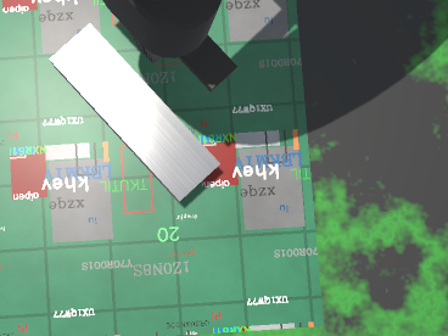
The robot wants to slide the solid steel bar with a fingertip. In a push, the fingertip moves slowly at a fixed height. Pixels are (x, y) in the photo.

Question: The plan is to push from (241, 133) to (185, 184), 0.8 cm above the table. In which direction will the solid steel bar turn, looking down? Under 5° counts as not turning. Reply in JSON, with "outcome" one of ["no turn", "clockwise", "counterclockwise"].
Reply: {"outcome": "clockwise"}
